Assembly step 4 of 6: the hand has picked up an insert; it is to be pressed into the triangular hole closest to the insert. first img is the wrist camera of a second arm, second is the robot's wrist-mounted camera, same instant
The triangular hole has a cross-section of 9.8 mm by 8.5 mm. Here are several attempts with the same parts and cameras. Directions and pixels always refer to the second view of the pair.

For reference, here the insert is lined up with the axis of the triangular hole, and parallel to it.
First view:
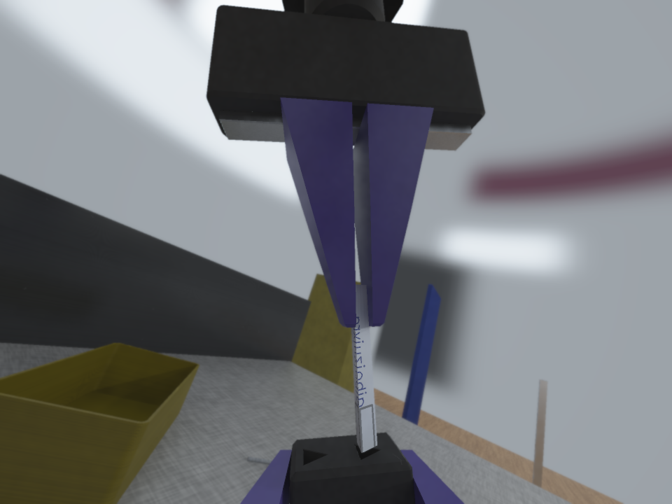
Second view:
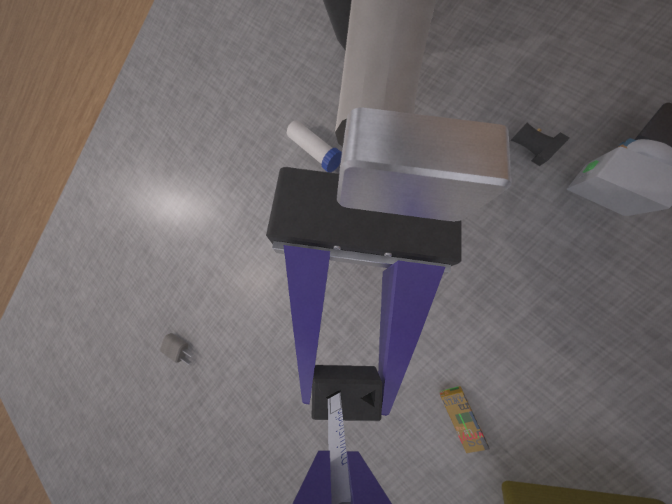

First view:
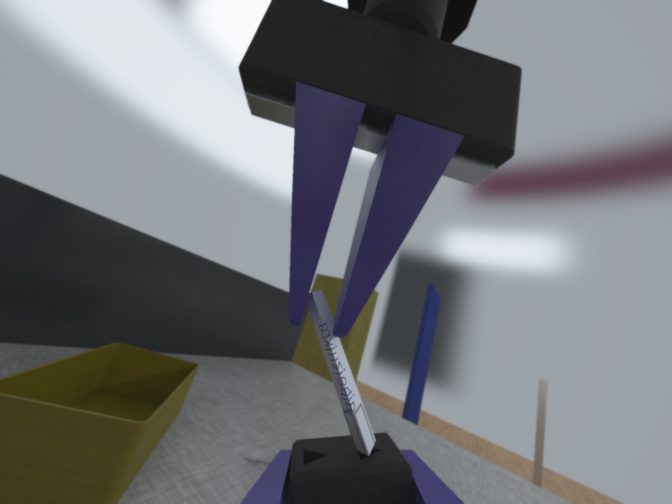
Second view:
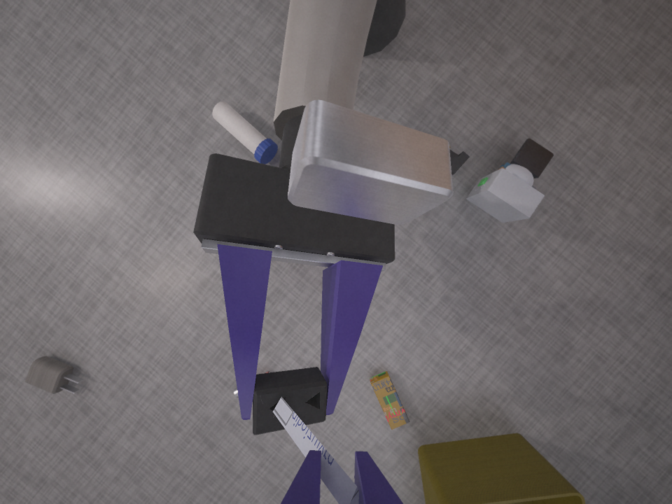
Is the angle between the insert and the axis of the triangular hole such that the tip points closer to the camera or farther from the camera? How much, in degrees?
closer, 4°

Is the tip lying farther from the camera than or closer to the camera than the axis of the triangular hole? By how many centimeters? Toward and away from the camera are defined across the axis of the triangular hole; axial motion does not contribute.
closer, 0.2 cm

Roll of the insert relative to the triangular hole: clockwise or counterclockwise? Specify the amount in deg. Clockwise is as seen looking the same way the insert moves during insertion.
counterclockwise, 23°
